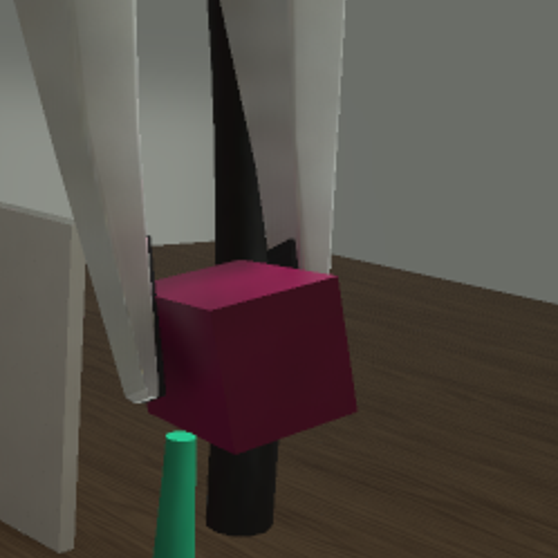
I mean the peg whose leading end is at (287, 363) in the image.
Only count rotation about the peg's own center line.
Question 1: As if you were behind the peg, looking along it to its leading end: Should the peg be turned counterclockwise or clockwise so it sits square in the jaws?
counterclockwise
